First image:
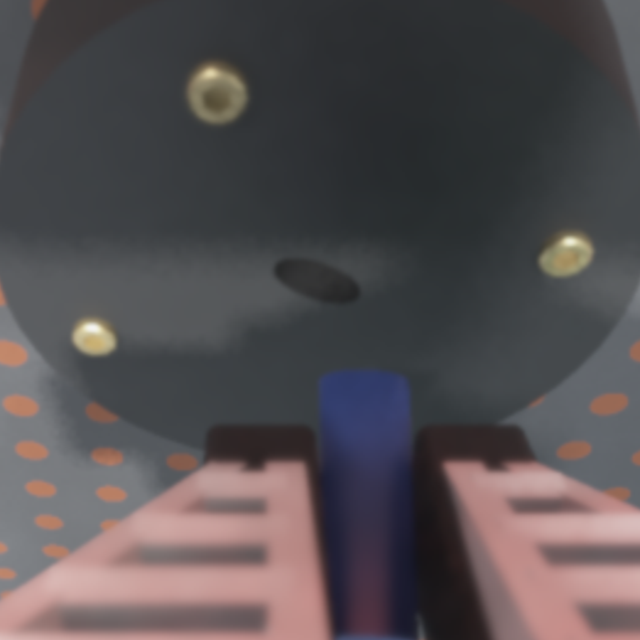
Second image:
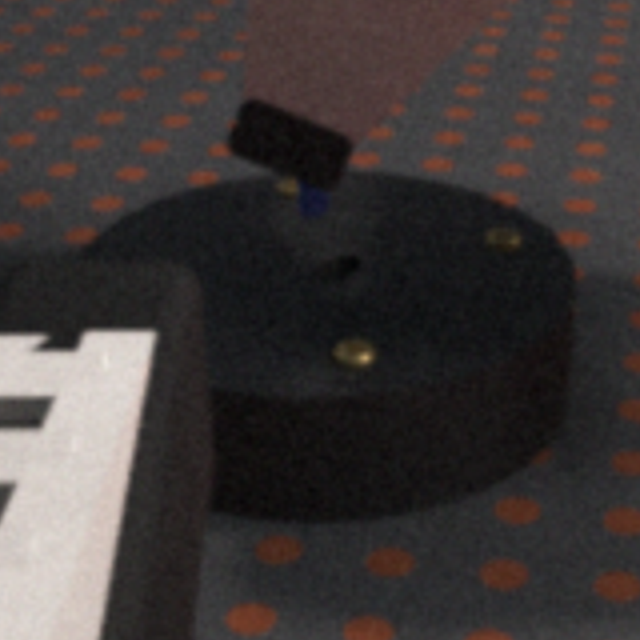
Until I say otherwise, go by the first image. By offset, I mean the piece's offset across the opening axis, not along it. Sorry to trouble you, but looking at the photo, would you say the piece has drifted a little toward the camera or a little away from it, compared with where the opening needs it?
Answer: away
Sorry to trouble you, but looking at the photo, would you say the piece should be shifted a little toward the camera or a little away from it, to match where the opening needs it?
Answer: toward
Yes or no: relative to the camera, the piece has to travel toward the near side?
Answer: Yes
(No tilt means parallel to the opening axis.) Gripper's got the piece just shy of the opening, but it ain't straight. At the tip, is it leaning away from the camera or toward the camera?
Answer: Toward
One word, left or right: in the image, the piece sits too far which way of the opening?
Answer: right
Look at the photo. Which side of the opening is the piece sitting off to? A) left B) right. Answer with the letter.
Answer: B
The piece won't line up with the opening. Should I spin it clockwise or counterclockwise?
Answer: Spin it 26° clockwise.
